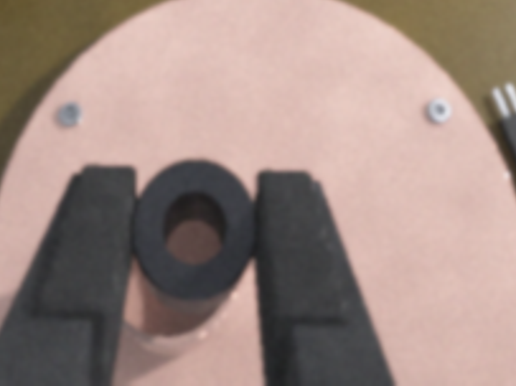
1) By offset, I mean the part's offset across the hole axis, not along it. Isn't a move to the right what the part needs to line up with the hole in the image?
No

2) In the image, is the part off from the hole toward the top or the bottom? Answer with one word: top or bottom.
top

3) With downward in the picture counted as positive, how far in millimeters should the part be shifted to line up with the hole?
+0.8 mm

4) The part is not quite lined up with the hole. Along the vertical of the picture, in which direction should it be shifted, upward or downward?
Downward
